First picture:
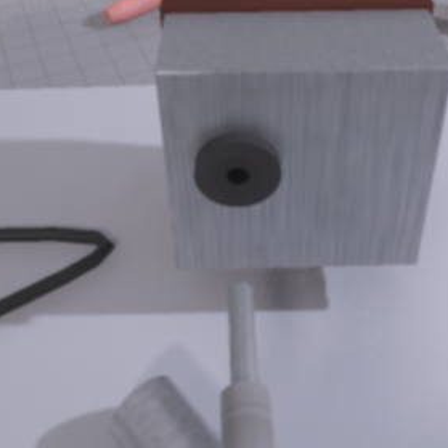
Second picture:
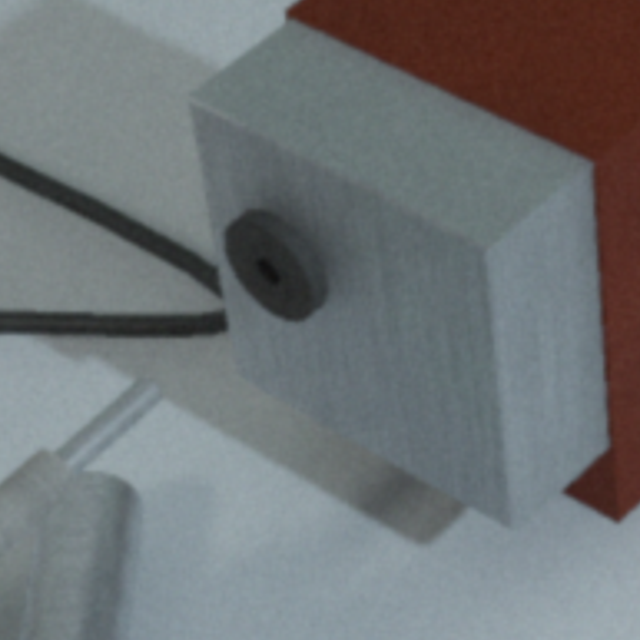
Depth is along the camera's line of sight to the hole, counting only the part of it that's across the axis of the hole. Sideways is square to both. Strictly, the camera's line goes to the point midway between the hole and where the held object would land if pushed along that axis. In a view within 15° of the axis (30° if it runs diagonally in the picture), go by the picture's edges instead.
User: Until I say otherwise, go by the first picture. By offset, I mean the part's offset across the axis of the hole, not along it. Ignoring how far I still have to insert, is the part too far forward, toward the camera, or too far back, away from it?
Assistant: It's too far back.
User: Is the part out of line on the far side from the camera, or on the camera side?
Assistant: On the far side from the camera, 3 mm.
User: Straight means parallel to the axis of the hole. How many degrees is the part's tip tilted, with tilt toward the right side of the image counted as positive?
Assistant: -2°
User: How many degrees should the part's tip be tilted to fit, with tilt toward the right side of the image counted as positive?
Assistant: 2°
